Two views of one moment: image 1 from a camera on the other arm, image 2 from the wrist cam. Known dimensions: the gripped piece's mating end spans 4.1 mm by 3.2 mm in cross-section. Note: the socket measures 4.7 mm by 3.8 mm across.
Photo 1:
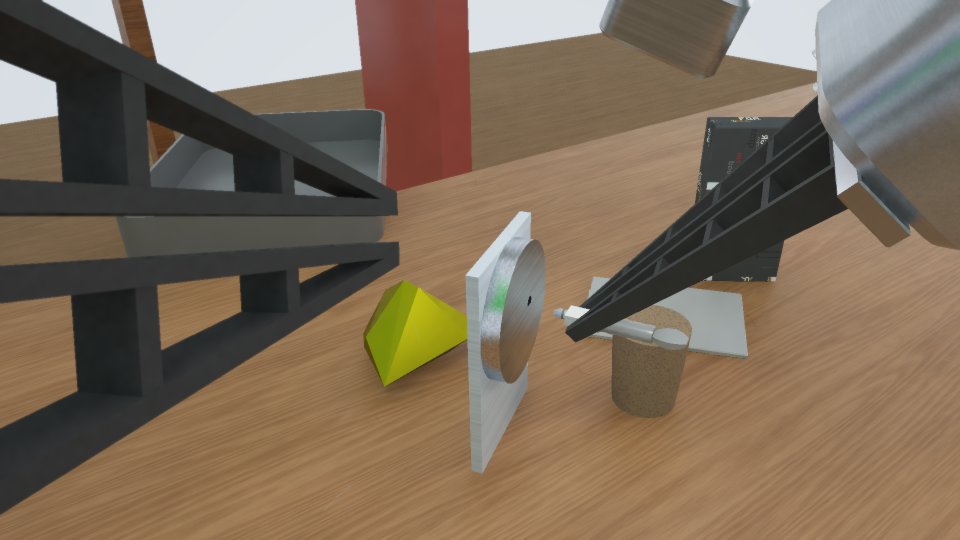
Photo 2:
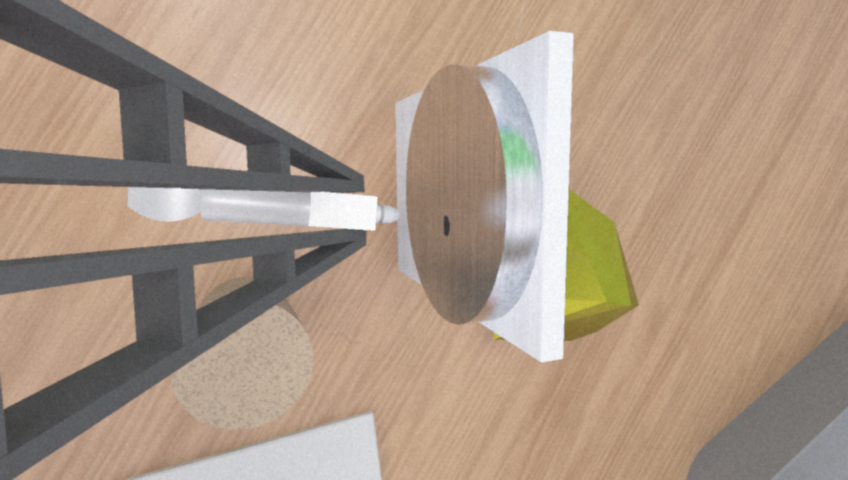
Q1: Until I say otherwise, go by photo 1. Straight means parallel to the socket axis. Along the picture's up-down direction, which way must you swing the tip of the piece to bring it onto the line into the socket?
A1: Downward
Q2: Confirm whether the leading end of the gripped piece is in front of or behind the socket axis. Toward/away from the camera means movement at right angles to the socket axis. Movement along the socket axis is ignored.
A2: in front
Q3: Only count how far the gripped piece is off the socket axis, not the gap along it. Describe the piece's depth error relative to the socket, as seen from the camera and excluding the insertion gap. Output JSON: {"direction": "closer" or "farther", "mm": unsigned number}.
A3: {"direction": "closer", "mm": 1.8}
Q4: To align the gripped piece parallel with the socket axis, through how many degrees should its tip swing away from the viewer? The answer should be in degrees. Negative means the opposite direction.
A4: -6.5
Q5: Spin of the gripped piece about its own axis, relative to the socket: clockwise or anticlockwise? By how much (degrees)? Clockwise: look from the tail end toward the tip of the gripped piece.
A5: anticlockwise, 4.5°
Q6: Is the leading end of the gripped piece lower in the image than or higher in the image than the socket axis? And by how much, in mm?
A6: lower, 2.3 mm
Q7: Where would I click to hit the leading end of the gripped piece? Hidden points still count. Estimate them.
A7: (553, 311)
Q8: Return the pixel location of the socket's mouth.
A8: (529, 301)
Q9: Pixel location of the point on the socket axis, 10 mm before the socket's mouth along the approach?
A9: (552, 305)
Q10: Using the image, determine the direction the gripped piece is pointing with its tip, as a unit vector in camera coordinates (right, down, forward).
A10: [-0.88, -0.19, 0.44]
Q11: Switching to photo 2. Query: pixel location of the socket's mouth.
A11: (445, 225)
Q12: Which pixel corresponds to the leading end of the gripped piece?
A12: (398, 215)
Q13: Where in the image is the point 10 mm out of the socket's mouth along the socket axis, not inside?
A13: (405, 227)
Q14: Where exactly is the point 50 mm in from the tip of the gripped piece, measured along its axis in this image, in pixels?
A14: (149, 196)
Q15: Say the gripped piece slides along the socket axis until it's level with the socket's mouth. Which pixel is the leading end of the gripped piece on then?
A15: (444, 213)
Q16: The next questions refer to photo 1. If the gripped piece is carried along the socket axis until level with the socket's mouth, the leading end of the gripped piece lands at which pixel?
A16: (527, 306)
